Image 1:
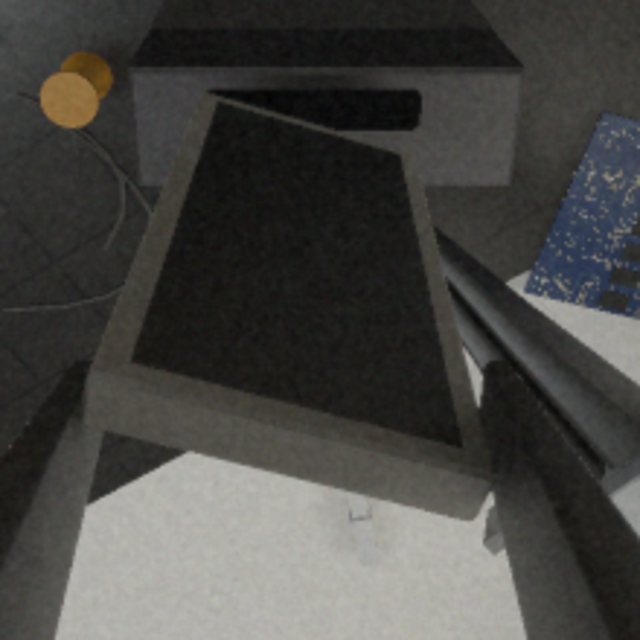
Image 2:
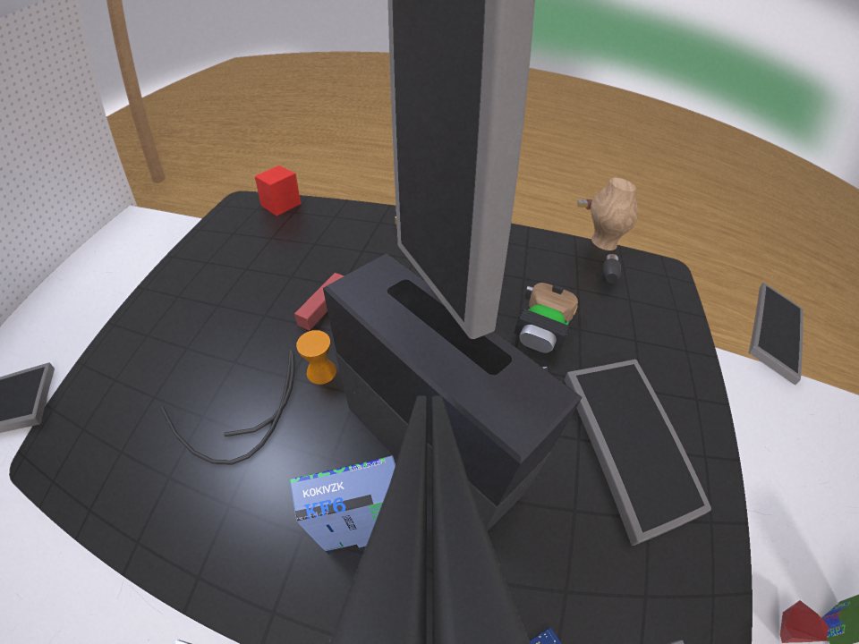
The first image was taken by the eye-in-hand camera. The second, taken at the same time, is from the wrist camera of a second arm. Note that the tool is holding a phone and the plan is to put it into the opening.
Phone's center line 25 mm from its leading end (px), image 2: (442, 232)
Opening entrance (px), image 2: (445, 322)
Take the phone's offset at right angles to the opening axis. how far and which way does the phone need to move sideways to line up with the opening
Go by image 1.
3 mm right
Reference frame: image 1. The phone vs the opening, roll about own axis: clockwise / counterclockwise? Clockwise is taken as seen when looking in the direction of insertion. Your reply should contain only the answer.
Clockwise
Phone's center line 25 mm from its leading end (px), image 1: (303, 171)
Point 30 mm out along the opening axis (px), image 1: (315, 144)
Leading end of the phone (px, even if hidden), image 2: (441, 283)
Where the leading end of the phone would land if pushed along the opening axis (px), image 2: (438, 320)
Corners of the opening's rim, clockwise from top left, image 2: (384, 290), (406, 277), (514, 359), (493, 377)
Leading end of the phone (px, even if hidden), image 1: (304, 138)
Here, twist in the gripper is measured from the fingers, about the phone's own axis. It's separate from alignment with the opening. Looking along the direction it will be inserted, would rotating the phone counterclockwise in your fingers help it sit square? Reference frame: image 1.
Yes
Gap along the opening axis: 22 mm
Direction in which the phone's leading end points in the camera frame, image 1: [0.03, -0.43, 0.90]
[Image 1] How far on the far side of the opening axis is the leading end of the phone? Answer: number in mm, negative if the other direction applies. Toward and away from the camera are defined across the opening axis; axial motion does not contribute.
1
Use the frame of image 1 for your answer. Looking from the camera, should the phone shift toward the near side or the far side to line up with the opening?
Near side
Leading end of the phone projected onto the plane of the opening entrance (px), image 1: (303, 113)
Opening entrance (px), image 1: (312, 110)
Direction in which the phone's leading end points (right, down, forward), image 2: [0.00, 0.70, 0.71]
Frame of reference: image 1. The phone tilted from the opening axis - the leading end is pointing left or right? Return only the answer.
Right
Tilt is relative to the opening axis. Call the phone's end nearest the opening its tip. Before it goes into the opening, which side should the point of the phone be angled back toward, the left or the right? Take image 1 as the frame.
It should be angled back toward the left.
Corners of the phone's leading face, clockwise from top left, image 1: (204, 94), (411, 155), (401, 181), (196, 121)
